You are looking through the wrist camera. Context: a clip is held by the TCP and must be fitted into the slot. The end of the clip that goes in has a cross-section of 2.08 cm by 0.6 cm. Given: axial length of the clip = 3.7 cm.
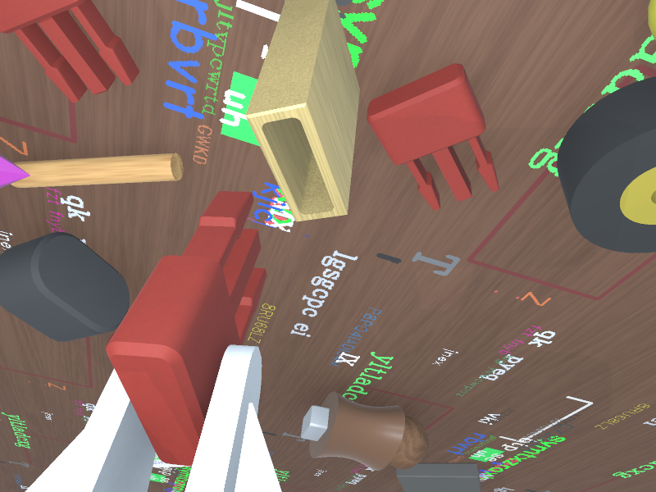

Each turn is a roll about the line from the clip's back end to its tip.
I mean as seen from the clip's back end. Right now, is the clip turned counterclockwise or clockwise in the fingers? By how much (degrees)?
counterclockwise, 4°
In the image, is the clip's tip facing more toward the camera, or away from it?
away
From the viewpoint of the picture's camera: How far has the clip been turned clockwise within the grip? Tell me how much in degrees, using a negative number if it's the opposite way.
-4
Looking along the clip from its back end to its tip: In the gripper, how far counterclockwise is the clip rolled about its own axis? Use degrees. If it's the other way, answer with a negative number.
4
